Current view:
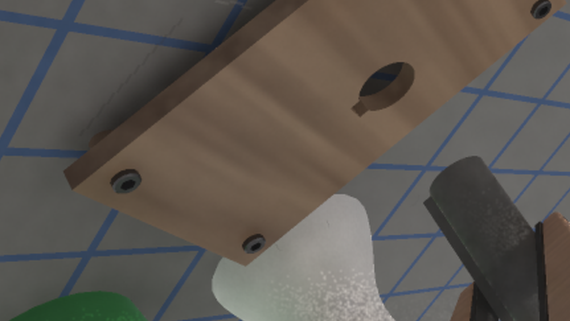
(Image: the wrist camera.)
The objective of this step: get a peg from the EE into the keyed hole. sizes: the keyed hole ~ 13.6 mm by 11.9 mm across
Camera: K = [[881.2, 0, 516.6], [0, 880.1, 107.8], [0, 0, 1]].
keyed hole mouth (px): (387, 86)
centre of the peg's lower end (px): (456, 177)
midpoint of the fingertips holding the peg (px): (517, 259)
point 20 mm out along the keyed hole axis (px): (445, 161)
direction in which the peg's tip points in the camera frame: [-0.54, -0.71, 0.45]
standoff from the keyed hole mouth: 26.1 mm
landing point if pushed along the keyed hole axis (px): (377, 76)

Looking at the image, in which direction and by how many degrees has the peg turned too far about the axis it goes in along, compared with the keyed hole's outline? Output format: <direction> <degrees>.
counterclockwise 12

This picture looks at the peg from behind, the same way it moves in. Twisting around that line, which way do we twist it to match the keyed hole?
Clockwise.

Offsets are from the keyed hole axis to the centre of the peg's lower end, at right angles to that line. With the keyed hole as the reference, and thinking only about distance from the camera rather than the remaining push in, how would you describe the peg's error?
Closer to the camera than the target

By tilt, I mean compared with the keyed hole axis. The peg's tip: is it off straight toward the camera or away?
Toward, by 2°.

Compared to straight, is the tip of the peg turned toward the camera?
Yes

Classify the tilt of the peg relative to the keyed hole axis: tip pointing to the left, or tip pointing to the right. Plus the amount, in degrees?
right, 3°

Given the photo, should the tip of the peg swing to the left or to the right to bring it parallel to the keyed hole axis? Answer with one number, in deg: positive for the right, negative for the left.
-3
